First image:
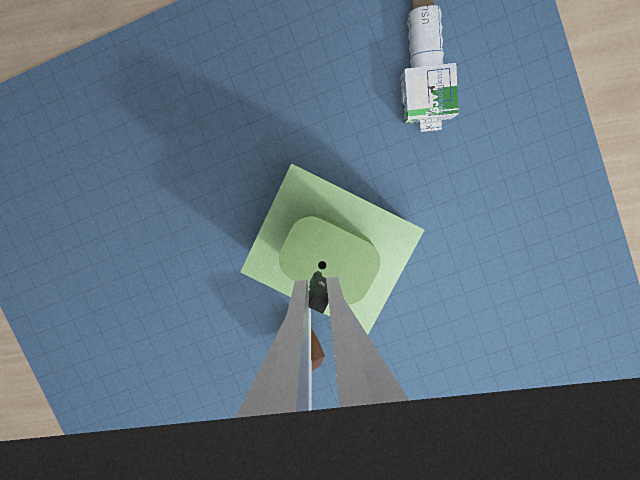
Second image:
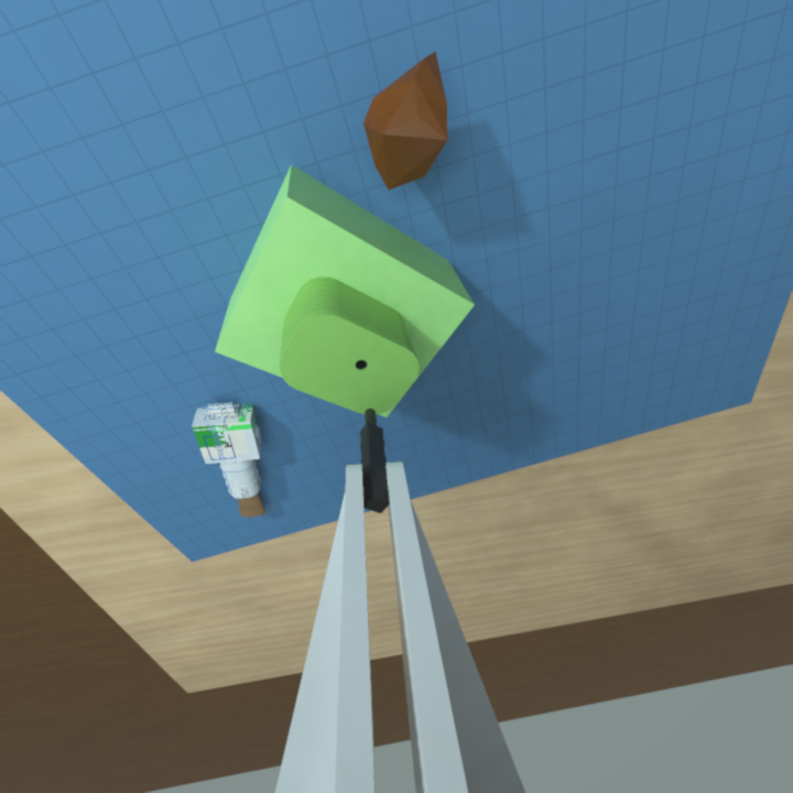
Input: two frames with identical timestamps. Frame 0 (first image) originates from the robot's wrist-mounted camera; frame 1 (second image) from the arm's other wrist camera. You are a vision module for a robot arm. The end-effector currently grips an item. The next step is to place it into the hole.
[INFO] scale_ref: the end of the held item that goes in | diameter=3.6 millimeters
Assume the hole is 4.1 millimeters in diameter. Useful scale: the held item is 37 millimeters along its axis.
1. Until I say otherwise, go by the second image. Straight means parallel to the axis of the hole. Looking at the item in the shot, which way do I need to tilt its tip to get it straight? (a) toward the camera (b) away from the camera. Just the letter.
a
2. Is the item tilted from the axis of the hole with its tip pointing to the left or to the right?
right
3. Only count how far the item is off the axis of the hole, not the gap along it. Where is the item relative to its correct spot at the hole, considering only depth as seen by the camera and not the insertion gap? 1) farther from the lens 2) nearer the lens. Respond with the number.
1
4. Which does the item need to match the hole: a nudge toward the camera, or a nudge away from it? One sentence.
It needs a nudge toward the camera.
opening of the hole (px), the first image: (322, 265)
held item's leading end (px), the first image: (318, 275)
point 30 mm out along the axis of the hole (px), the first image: (319, 280)
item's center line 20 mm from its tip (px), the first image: (318, 289)
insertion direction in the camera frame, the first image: [0.05, -0.13, 0.99]
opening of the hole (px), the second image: (361, 364)
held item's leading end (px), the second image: (370, 412)
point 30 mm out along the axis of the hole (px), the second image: (369, 421)
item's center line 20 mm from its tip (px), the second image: (373, 457)
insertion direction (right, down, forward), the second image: [-0.15, -0.63, 0.76]
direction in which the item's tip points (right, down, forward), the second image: [-0.09, -0.60, 0.79]
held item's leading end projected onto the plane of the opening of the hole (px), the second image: (363, 366)
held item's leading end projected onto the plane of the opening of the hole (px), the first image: (320, 263)
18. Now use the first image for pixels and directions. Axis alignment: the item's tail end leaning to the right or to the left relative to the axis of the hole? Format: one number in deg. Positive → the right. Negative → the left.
4
